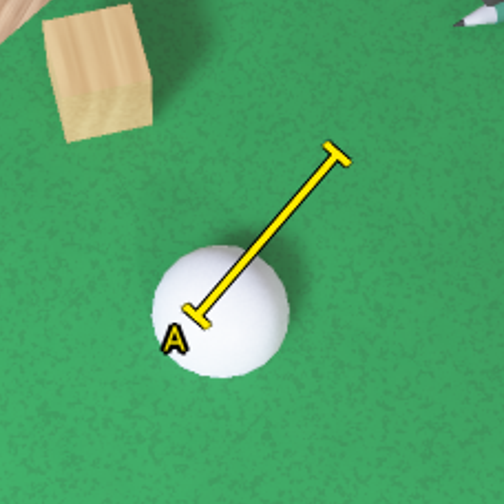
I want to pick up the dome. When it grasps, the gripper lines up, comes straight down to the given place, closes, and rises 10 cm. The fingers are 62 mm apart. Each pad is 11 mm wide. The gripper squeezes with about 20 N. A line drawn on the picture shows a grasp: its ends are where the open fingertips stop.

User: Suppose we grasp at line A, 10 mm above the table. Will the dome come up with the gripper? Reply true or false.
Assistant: false
